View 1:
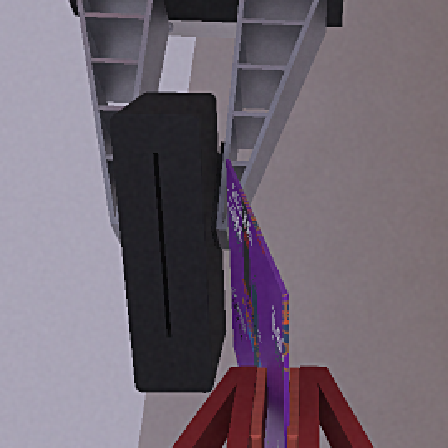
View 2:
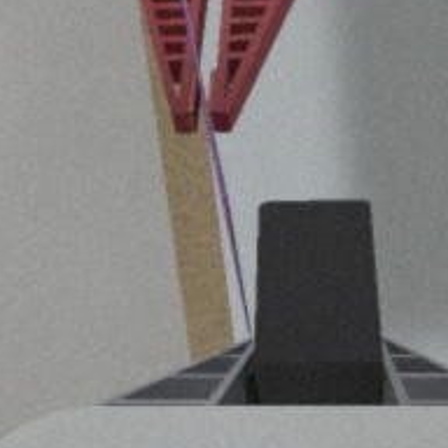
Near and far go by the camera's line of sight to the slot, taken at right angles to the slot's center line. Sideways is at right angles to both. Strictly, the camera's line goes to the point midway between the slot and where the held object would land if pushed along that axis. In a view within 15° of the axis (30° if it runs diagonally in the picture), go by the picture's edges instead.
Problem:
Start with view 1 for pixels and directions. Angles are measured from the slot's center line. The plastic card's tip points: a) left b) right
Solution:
a

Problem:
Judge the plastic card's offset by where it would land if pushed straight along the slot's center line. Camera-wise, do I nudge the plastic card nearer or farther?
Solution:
farther

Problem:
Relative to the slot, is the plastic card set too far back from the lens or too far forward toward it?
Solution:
Too far forward toward the lens, 8.2 mm.

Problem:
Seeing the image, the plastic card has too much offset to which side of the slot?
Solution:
The right

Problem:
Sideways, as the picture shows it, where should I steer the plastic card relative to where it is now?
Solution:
Further left
